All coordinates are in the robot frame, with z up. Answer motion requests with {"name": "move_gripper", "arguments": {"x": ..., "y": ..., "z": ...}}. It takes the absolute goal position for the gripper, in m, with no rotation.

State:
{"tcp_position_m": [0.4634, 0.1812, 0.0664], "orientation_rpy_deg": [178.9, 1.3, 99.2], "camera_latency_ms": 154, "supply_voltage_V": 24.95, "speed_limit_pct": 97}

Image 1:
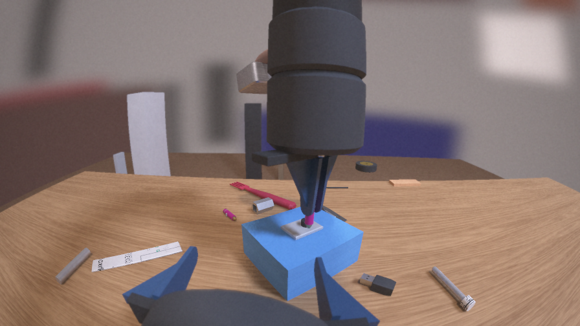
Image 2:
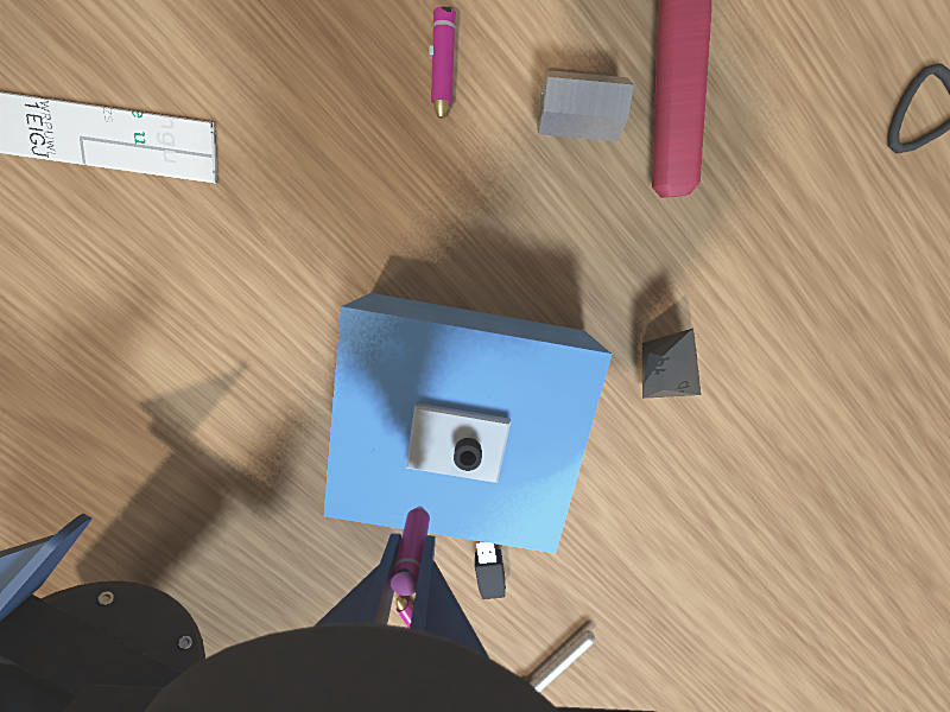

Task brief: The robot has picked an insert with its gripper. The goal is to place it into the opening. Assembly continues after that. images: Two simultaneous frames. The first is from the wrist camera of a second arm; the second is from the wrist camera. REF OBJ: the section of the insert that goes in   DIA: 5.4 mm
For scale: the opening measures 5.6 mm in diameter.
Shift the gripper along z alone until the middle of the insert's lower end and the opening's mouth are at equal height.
{"name": "move_gripper", "arguments": {"x": 0.4634, "y": 0.1812, "z": 0.0613}}
